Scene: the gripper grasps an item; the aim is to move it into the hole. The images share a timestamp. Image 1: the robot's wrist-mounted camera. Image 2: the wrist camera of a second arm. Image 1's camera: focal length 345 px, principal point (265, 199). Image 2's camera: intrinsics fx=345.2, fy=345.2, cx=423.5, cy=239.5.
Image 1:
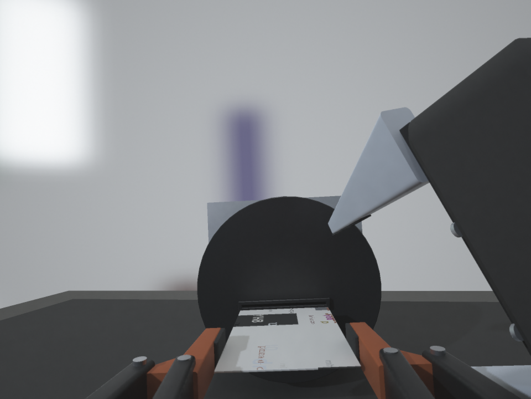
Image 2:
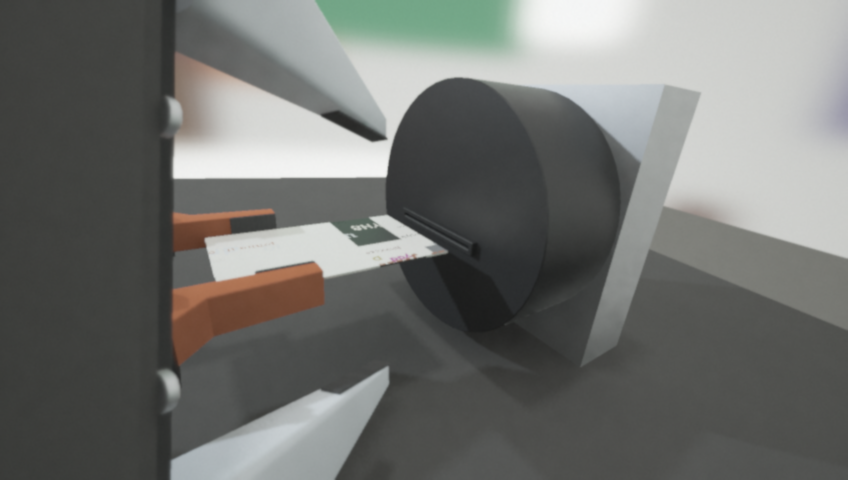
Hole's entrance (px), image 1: (283, 305)
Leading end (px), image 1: (284, 309)
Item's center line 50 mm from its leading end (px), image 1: (285, 336)
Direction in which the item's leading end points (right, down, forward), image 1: [0.04, 0.06, 1.00]
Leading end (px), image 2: (414, 231)
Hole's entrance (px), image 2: (432, 229)
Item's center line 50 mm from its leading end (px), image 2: (312, 248)
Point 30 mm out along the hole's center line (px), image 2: (379, 237)
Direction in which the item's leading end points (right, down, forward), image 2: [0.82, -0.15, 0.55]
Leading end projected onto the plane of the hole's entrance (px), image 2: (432, 228)
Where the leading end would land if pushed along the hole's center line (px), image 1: (283, 305)

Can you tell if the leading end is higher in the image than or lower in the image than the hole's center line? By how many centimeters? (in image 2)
Higher, 0.01 cm

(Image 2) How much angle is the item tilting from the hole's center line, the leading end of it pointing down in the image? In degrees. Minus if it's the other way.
0
